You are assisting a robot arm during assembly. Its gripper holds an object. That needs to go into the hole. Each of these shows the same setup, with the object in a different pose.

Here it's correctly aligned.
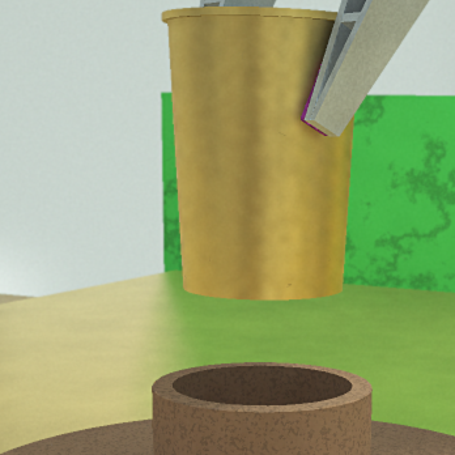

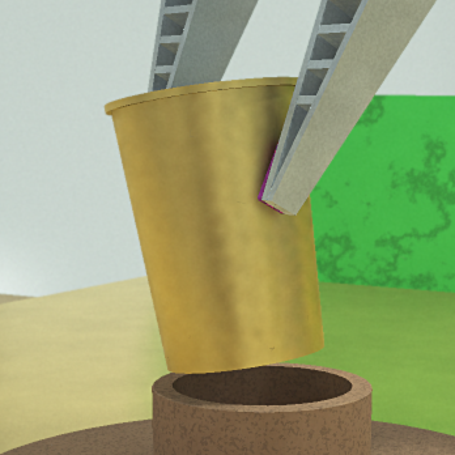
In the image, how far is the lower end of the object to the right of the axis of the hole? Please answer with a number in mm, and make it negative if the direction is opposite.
-4.8
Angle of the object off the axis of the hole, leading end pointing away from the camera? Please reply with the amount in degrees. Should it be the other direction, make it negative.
-4
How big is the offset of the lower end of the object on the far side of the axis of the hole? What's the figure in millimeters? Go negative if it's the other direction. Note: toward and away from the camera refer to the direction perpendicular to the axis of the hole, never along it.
-3.3

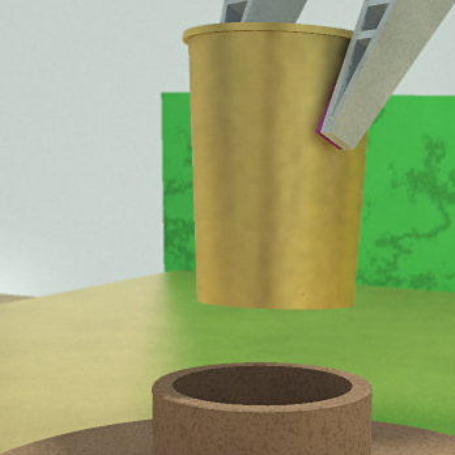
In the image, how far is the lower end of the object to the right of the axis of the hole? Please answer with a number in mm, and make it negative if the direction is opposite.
+3.6
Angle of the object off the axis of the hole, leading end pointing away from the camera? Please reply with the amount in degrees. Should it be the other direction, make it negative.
-4
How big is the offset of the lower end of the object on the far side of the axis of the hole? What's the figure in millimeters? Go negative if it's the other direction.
+3.7

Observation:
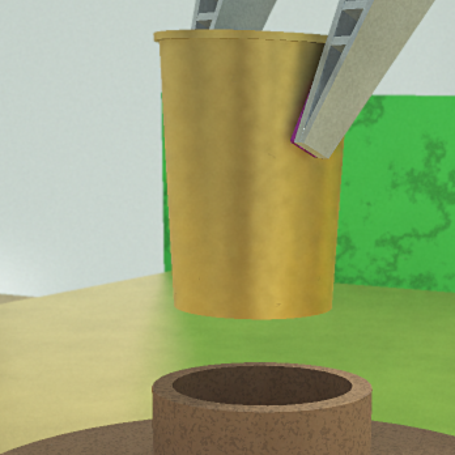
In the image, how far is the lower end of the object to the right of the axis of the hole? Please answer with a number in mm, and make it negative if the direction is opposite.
-2.8
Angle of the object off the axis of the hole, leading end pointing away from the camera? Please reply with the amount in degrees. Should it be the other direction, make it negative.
+1
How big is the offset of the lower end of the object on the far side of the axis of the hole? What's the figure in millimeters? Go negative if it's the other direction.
+1.4
